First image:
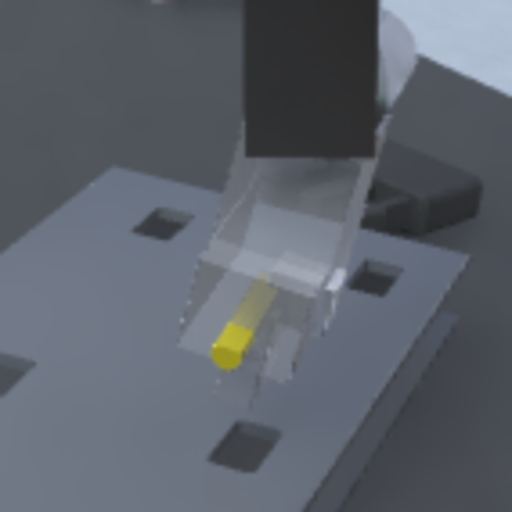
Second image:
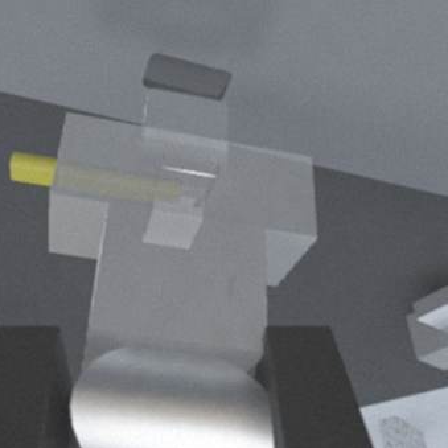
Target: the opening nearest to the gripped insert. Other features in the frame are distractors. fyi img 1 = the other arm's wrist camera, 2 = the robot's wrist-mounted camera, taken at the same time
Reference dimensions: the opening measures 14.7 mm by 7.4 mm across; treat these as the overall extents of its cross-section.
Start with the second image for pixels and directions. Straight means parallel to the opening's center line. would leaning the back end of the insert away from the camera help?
no
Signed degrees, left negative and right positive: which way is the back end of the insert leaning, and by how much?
-2°
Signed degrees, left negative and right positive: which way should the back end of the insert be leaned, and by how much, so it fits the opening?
+2°
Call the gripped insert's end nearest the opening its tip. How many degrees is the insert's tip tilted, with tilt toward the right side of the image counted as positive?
2°
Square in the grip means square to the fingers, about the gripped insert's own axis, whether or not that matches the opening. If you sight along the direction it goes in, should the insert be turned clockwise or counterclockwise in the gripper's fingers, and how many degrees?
Counterclockwise, 10 degrees
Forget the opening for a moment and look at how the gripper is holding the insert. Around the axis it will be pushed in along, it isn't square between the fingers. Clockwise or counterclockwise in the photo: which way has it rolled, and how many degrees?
clockwise, 10 degrees
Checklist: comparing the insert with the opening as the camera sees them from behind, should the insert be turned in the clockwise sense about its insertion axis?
Yes
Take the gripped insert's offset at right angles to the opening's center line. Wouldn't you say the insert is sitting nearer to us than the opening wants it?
Yes
